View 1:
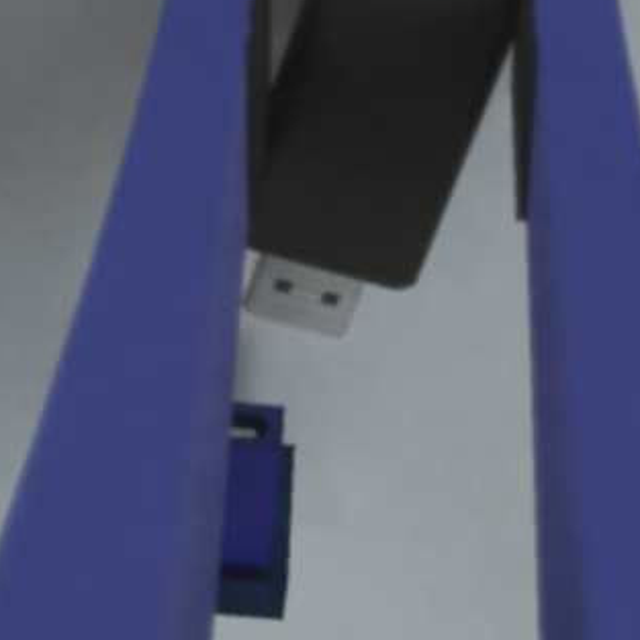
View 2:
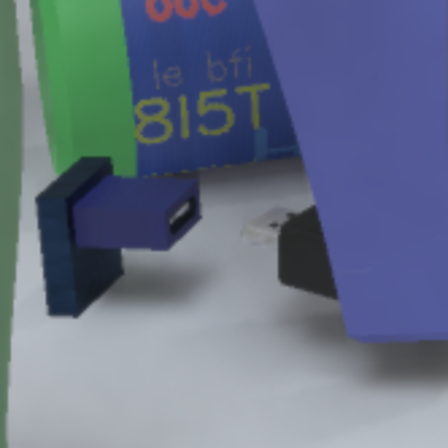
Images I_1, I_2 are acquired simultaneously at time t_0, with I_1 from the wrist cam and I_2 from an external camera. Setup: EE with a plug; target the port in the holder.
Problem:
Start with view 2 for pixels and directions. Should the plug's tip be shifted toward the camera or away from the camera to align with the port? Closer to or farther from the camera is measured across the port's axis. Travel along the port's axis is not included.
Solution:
Away

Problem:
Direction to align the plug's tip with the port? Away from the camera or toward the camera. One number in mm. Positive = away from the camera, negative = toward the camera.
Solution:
+5.2

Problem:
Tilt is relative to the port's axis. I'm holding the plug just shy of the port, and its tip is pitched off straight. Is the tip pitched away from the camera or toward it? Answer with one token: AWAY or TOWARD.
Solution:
AWAY

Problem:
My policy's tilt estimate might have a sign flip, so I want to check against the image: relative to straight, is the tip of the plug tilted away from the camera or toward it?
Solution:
The tip is tilted away from the camera.

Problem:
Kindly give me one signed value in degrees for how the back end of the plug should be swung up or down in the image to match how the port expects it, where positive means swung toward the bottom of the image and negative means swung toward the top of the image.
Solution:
-11°

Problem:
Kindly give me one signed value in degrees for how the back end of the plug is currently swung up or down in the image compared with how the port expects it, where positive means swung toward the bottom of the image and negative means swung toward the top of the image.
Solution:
+11°
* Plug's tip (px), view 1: (293,319)
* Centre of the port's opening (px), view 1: (213,422)
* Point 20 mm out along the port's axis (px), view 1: (236,219)
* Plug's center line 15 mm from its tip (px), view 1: (356,151)
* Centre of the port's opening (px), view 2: (183,215)
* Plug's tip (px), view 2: (259,223)
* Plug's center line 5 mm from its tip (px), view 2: (293,232)
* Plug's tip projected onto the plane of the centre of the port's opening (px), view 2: (166,218)
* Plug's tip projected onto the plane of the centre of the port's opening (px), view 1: (277,441)

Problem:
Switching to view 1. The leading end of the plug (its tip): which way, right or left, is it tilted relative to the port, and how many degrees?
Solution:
Left, 11°

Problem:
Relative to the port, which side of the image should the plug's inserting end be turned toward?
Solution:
Right
